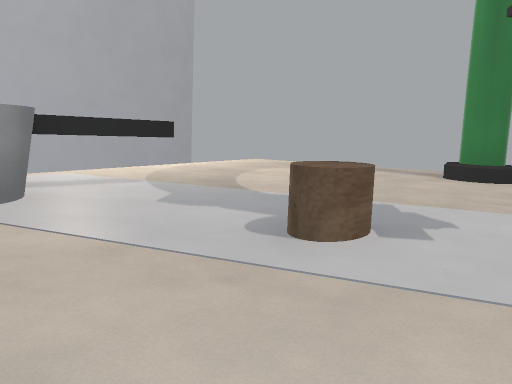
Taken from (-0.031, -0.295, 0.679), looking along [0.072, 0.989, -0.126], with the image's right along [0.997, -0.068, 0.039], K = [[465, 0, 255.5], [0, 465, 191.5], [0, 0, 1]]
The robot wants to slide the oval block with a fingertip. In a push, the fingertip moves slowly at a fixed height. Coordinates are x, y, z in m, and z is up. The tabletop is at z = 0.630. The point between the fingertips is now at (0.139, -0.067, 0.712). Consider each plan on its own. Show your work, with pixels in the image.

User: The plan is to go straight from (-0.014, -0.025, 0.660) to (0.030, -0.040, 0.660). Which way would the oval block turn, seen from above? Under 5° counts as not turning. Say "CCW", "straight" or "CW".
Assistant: Center of mass: (331, 197)
Path: (252, 165) to (332, 170)
Looking along the push, its line passes 0.018 m left of the center of mass.
Pushing on the left turns it clockwise.
Answer: CW

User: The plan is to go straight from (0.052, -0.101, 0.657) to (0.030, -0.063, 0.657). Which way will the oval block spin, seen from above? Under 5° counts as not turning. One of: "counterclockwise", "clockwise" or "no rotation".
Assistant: Center of mass: (331, 197)
Path: (414, 190) to (343, 179)
The line of the push goes through the center of mass.
That leaves almost no lever to turn it.
Answer: no rotation

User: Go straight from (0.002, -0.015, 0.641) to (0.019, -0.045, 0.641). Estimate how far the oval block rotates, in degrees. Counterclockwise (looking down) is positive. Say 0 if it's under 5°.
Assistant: Center of mass: (331, 197)
Path: (276, 196) to (314, 204)
The line of the push goes through the center of mass.
That leaves almost no lever to turn it.
Answer: 0
